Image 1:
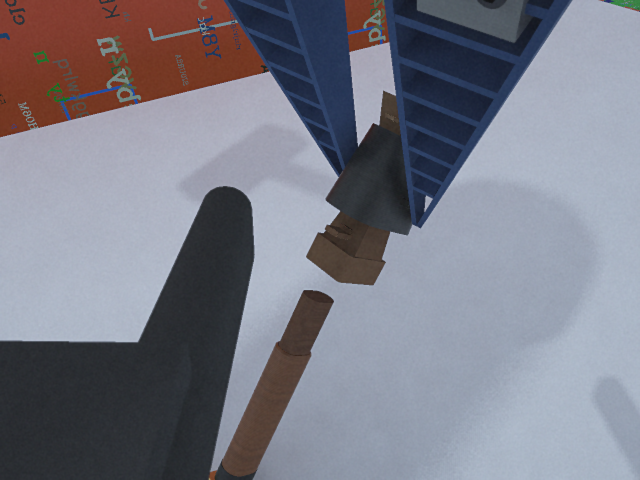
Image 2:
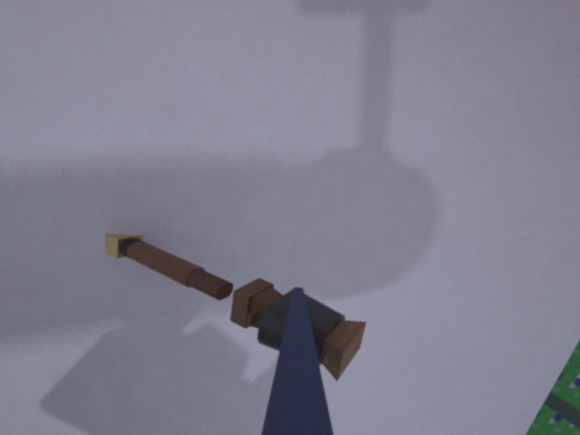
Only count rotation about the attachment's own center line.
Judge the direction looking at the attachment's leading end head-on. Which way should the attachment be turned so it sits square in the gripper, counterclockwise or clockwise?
Clockwise

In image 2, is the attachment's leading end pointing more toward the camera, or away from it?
Away

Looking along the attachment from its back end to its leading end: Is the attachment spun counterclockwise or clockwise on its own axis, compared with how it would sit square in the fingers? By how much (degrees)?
14.6 degrees clockwise

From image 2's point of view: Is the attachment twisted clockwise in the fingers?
Yes

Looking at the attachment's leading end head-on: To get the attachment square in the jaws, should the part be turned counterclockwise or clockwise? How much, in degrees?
14.6 degrees clockwise
